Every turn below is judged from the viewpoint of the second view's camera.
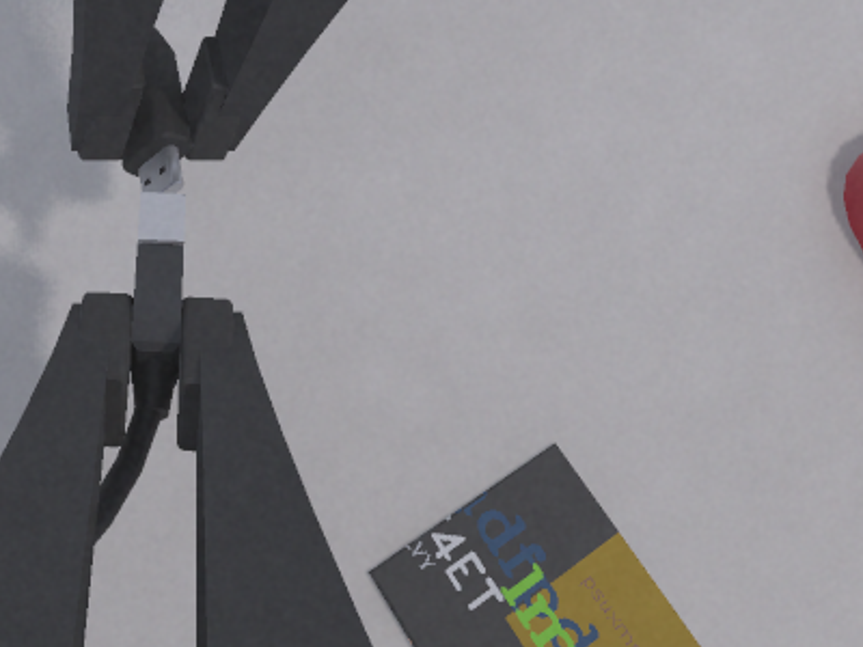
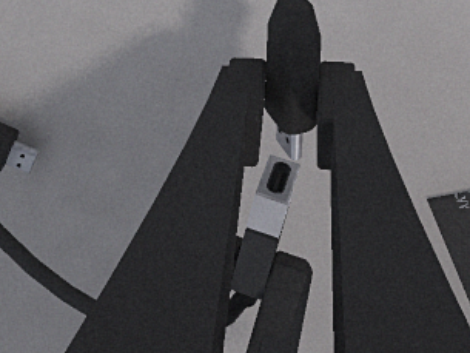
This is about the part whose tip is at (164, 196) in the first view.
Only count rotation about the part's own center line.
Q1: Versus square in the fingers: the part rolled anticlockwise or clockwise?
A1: Anticlockwise
